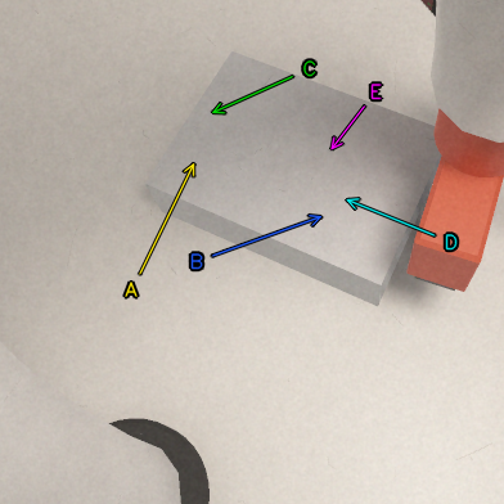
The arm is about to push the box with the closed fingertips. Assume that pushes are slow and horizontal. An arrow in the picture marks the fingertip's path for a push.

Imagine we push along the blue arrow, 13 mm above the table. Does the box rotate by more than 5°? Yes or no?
Yes
